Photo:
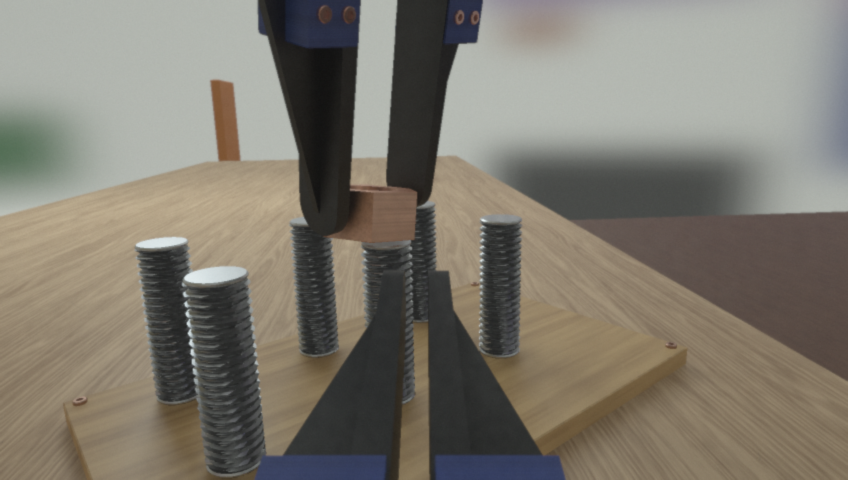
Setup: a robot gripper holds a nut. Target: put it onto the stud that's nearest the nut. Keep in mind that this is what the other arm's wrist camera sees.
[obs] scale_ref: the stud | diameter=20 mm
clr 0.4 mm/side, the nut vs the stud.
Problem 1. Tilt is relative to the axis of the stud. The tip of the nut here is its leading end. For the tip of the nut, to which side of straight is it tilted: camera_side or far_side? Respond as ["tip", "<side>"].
["tip", "camera_side"]

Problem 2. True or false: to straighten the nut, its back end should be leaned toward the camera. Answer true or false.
true

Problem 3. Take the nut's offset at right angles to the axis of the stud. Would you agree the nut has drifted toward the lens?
Yes

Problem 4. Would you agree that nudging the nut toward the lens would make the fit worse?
Yes

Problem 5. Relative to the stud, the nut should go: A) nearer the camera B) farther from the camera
B

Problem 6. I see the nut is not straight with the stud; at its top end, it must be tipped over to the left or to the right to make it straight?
It must be tipped to the left.

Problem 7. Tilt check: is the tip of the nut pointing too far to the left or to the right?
left

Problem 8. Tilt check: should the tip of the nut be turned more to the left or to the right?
right

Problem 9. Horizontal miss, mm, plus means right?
-6.9 mm

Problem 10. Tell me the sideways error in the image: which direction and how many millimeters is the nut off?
Left, 6.9 mm
